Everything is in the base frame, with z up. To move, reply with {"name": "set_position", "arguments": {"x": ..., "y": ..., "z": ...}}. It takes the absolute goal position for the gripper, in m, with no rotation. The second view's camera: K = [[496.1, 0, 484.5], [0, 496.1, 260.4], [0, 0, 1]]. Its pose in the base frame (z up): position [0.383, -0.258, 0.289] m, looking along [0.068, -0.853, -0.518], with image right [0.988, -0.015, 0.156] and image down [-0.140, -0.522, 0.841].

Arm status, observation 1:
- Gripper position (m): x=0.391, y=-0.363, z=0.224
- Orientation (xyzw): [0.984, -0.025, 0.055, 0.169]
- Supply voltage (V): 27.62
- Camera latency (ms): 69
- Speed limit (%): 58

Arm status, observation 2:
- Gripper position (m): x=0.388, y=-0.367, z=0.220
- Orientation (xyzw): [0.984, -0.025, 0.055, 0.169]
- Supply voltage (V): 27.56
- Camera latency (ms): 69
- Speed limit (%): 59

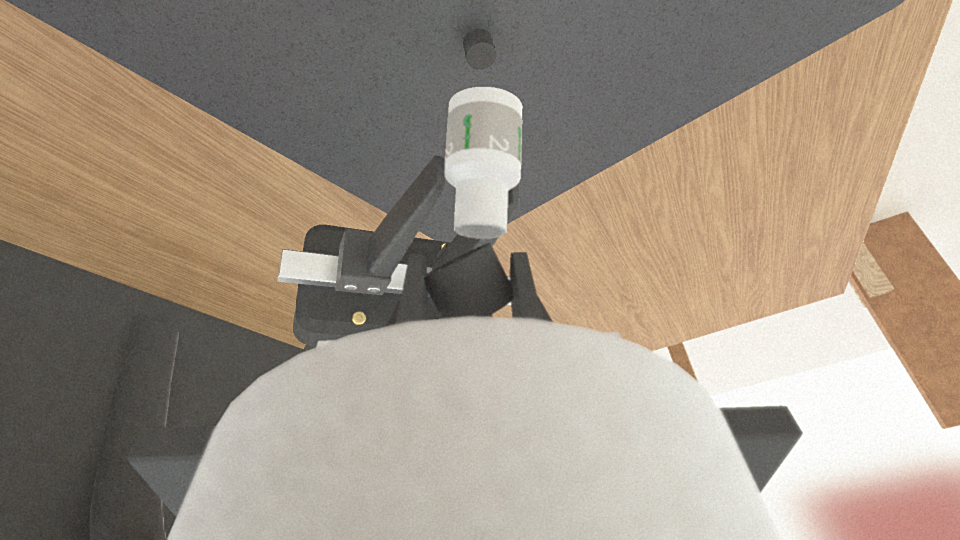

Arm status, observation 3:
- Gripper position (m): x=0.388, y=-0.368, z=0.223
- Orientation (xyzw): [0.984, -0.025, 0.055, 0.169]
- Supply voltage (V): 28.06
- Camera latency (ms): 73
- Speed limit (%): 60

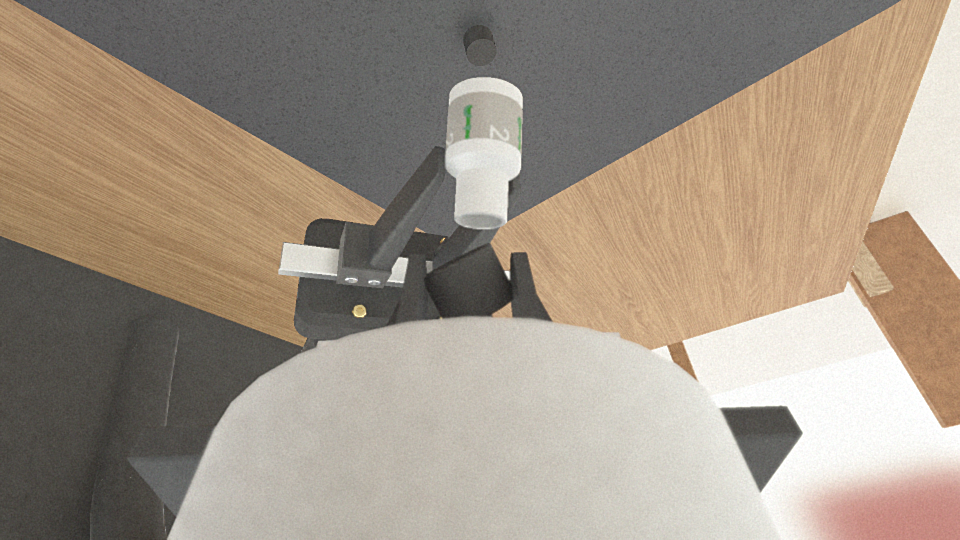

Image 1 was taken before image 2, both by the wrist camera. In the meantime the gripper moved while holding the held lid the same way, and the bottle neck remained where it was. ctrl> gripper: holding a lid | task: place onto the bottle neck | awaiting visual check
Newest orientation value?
[0.984, -0.025, 0.055, 0.169]
